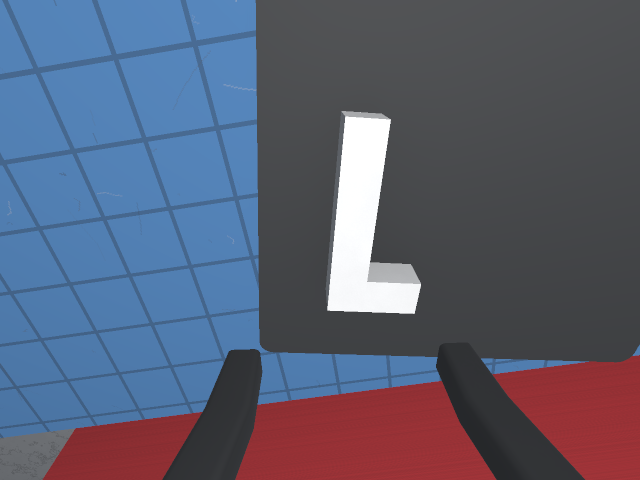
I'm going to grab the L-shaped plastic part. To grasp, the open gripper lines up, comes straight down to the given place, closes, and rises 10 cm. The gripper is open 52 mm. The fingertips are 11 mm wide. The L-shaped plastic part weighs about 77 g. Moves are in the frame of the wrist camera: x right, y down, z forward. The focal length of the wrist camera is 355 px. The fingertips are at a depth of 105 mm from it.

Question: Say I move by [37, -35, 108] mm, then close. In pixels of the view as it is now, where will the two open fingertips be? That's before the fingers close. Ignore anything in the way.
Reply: [353, 241] and [440, 239]

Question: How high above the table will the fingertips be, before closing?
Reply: 19 mm

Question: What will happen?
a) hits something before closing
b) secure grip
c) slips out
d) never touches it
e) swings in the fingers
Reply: a
